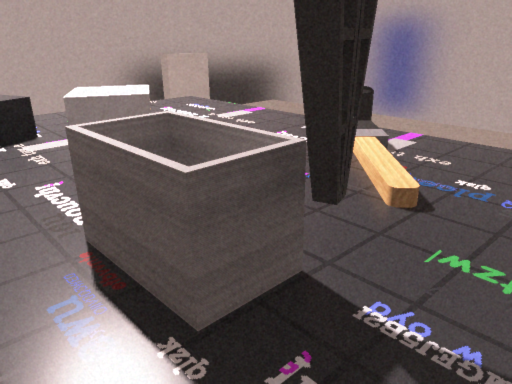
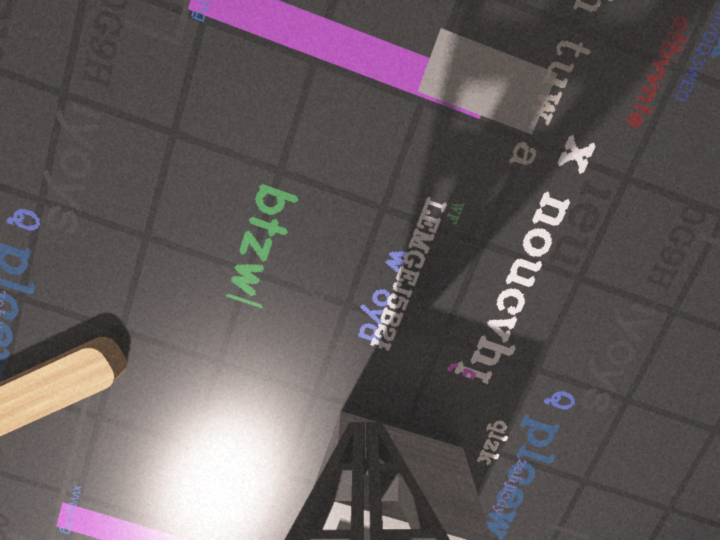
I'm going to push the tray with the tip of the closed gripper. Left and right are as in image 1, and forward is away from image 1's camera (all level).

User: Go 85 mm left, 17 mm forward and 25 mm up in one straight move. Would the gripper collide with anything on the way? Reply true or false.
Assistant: true
